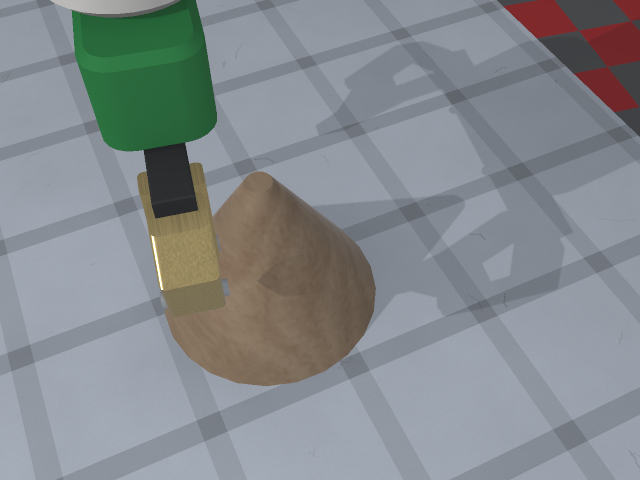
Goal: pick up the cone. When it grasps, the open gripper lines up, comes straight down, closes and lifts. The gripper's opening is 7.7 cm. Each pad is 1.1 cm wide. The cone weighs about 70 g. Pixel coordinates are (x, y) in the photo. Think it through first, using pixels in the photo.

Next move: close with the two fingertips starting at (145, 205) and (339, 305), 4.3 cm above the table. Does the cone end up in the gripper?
Way in: clear.
The fingers overlap it by 0.6 cm from their tips.
They meet a corner or a slope.
That's too steep for friction to hold.
Answer: No.
